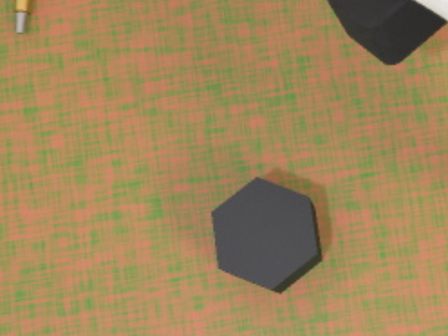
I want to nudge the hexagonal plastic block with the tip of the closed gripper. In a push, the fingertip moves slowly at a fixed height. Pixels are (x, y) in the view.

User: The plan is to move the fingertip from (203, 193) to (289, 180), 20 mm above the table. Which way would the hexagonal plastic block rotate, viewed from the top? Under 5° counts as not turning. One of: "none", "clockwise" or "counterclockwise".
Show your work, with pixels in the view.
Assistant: In the view, it goes mostly right.
The center of mass is at (268, 237).
The push's line passes above the center of mass.
Pushing right, above the center of mass, turns it clockwise.
Answer: clockwise
